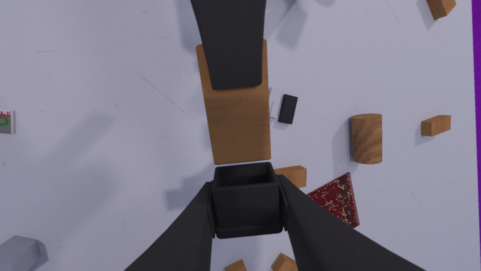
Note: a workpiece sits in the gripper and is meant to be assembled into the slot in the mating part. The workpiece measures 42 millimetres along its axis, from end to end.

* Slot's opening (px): (243, 174)
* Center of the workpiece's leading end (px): (242, 155)
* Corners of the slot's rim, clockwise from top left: (218, 167), (268, 162), (274, 181), (215, 187)
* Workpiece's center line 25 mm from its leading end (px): (236, 93)
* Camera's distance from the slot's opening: 8.4 cm
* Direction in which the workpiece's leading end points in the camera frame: [0.09, 0.93, 0.36]

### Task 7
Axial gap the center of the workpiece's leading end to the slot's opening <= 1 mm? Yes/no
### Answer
No
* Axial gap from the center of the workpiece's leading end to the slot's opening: 0.009 m
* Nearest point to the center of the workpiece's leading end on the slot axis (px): (242, 155)
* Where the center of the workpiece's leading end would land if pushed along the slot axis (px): (243, 174)

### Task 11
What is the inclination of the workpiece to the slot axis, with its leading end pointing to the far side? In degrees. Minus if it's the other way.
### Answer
0

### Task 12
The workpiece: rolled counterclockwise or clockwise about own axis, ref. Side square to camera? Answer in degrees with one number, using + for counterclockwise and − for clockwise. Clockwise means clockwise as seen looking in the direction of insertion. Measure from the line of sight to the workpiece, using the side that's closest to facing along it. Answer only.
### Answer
0

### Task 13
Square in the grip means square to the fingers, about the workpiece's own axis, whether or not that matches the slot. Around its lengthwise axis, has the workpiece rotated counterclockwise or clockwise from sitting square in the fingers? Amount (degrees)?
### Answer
0 degrees
